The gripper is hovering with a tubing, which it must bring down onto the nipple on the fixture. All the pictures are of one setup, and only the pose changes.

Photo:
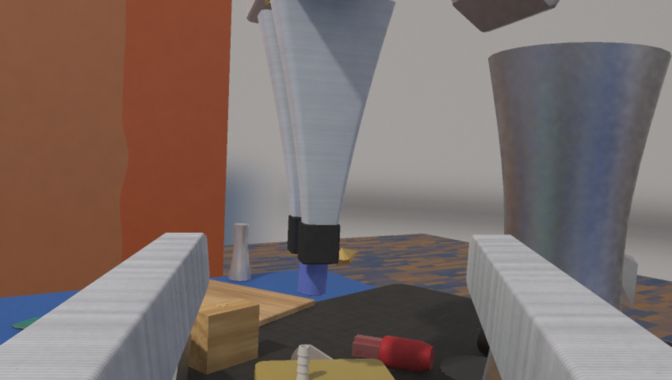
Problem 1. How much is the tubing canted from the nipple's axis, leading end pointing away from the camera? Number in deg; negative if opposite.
+2.3
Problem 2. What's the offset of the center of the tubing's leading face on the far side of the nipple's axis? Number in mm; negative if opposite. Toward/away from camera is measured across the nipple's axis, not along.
+4.7
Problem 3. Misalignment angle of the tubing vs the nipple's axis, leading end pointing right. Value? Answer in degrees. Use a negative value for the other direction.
-2.4
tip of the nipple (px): (304, 346)
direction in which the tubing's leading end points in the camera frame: [-0.09, 0.99, 0.10]

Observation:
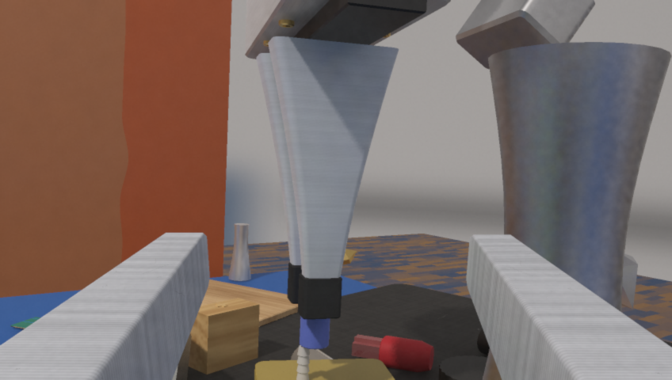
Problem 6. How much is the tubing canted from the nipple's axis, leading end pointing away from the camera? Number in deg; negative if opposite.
+0.4
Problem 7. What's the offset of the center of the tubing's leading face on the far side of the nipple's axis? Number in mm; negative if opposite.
-4.1
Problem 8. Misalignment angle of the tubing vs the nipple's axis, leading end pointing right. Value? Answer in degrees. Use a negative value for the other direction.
-0.2
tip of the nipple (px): (304, 346)
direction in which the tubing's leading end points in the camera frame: [-0.05, 1.00, 0.07]

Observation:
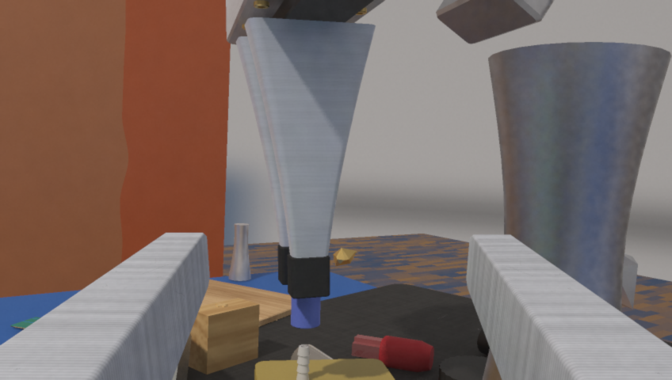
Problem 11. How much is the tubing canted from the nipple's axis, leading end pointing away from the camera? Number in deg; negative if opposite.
0.0
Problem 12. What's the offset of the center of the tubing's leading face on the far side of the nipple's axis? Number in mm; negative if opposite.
-2.1
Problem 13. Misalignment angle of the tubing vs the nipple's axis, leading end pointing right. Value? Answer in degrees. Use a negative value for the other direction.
+1.1
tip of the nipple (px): (304, 346)
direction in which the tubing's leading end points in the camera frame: [-0.03, 1.00, 0.06]

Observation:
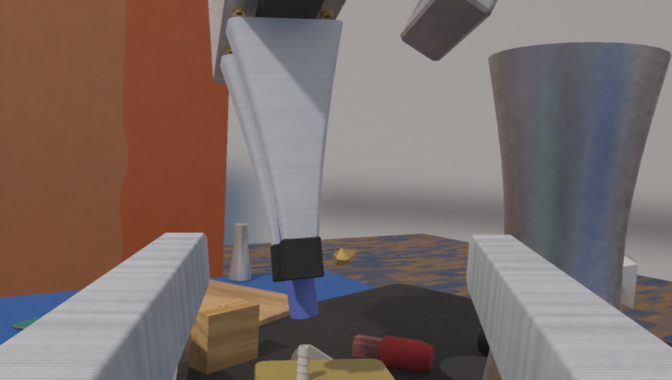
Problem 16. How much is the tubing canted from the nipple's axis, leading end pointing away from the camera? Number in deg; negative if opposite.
+0.3
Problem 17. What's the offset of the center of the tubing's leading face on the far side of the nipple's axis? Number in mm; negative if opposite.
+1.1
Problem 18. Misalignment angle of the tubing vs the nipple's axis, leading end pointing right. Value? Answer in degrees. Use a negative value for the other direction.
+9.7
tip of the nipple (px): (304, 346)
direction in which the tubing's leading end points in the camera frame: [0.12, 0.99, 0.07]

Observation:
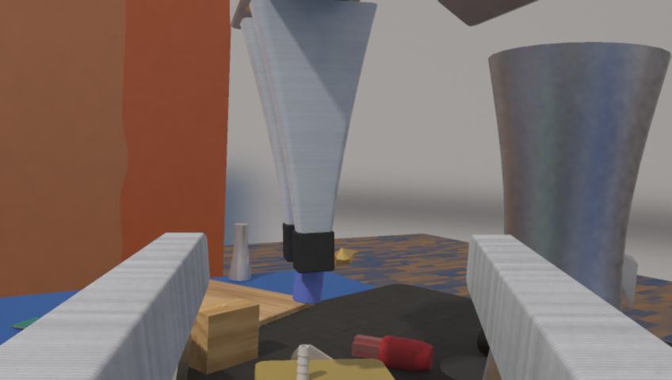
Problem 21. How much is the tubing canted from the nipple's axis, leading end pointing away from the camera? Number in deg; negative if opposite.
0.0
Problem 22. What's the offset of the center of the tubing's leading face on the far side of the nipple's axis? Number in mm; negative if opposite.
+2.5
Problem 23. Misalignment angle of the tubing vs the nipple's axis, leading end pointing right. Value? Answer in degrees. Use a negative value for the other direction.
-4.3
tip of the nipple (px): (304, 346)
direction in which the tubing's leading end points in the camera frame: [-0.12, 0.99, 0.05]

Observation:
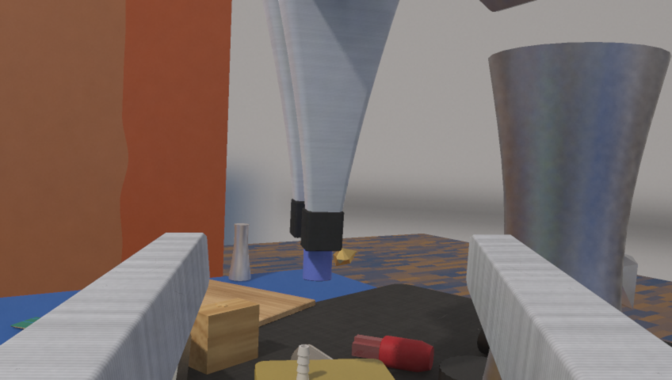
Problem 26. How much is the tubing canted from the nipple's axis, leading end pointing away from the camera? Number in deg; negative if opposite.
-4.0
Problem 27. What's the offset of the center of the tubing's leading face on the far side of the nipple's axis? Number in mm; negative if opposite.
+1.8
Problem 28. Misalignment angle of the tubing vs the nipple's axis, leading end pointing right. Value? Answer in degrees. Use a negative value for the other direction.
+0.5
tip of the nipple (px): (304, 346)
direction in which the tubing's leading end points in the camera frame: [-0.03, 1.00, -0.01]

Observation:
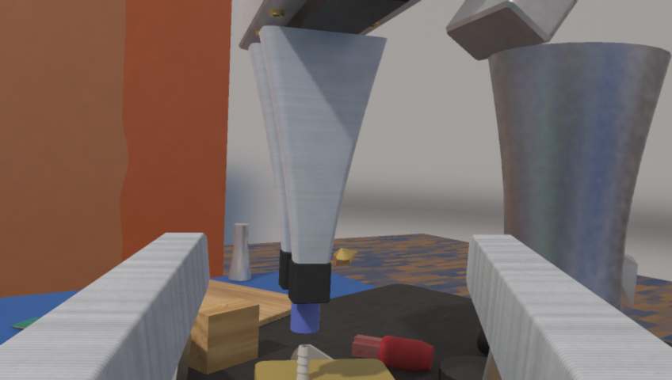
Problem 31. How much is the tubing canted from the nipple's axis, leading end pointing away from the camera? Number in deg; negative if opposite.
0.0
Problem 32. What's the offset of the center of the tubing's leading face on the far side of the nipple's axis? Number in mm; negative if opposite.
0.0
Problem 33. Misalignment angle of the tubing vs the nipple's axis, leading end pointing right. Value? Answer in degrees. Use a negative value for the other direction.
0.0
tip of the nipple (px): (304, 346)
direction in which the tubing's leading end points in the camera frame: [-0.04, 1.00, 0.06]
